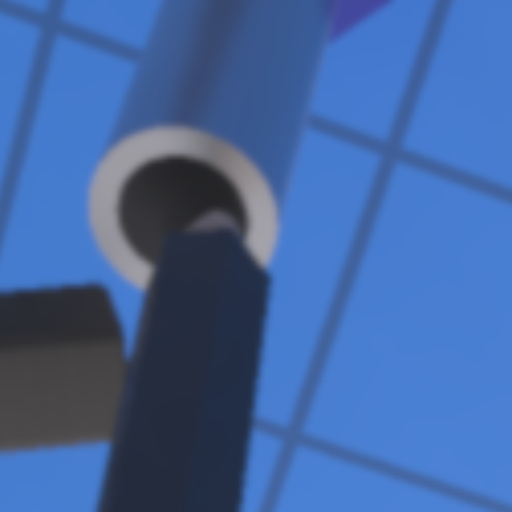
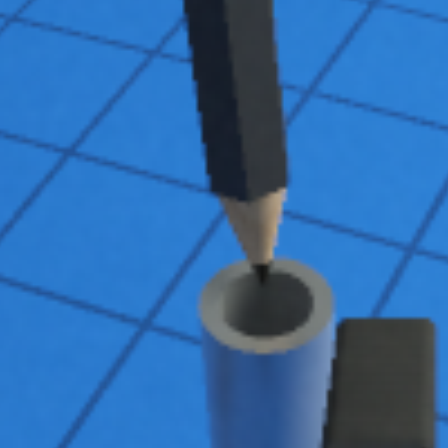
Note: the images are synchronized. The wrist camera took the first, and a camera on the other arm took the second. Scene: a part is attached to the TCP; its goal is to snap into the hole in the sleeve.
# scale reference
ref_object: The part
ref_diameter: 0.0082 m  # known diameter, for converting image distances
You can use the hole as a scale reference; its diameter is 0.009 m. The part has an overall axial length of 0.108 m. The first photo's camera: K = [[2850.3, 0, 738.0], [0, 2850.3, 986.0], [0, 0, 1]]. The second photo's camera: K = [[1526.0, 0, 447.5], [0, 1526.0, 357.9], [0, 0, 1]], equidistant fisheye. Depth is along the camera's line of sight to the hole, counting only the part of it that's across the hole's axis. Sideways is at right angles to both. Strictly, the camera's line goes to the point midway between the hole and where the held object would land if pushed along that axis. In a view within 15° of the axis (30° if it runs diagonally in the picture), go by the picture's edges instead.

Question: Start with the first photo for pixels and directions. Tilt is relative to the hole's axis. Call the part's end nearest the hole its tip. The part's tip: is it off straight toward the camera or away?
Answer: Away, by 6°.
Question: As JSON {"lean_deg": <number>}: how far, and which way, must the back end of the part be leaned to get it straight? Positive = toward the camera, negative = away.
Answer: {"lean_deg": -6}
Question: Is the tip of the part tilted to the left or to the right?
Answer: The tip is tilted to the left.
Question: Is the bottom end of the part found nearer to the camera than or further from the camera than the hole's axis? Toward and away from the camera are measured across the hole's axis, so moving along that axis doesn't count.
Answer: nearer
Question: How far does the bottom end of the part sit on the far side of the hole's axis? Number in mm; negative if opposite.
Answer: -1.4
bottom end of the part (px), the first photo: (221,212)
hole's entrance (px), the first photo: (183,217)
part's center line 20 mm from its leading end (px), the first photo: (200,329)
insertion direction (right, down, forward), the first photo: [-0.01, -0.64, 0.77]
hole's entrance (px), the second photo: (266,303)
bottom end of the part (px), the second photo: (262,281)
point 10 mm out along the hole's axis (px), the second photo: (263,223)
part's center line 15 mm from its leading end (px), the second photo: (246,152)
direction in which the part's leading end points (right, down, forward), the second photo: [0.02, 0.73, 0.68]
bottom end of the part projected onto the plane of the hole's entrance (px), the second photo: (262,283)
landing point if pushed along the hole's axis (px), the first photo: (221,211)
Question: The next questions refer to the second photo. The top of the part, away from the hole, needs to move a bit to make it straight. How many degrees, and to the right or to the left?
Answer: 4° to the right
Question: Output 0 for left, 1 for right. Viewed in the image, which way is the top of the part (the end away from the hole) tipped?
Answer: 0
